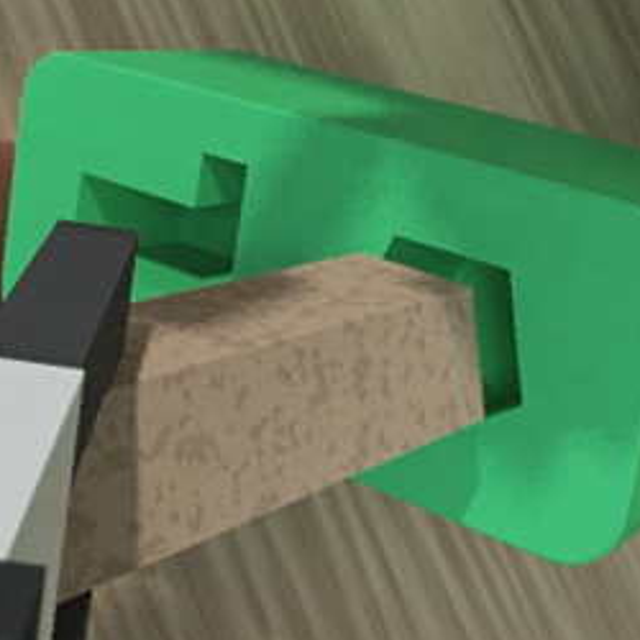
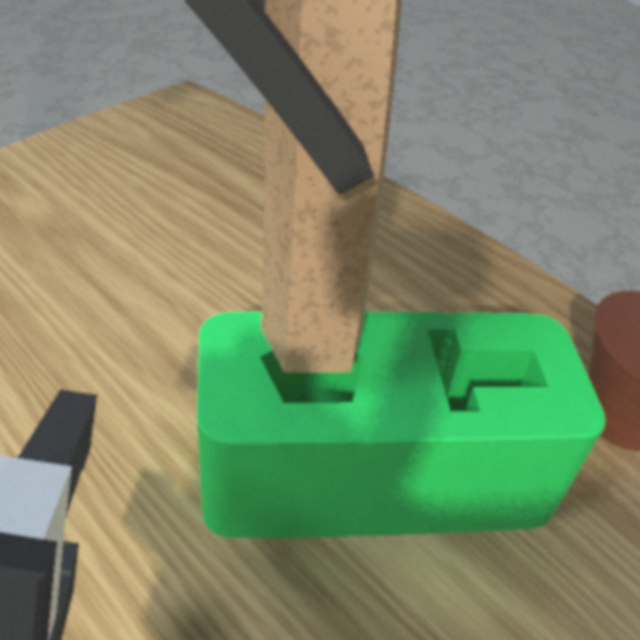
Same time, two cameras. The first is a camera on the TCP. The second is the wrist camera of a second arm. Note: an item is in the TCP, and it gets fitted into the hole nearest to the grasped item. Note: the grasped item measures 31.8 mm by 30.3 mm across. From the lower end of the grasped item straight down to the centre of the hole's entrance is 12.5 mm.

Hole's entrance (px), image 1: (434, 339)
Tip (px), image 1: (400, 354)
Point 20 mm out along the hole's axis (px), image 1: (368, 360)
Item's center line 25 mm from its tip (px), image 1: (307, 384)
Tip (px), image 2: (313, 340)
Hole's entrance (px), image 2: (313, 368)
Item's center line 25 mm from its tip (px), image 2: (319, 275)
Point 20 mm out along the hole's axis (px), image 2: (319, 321)
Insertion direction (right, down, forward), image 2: [0.06, 0.67, 0.74]
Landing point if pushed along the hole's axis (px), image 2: (310, 368)
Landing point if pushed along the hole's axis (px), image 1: (440, 340)
